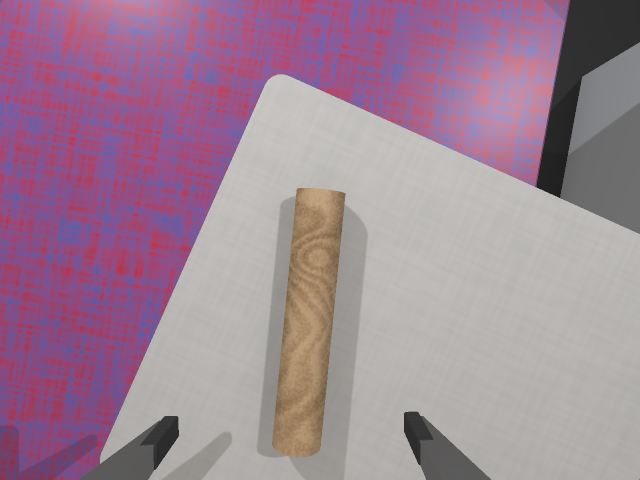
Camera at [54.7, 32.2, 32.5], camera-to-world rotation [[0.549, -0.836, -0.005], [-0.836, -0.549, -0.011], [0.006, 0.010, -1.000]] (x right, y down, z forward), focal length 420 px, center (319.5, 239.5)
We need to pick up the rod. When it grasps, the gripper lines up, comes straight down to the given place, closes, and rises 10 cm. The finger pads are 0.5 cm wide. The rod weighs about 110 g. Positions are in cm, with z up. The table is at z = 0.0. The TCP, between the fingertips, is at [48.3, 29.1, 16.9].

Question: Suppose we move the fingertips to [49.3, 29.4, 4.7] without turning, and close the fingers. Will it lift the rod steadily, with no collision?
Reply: No
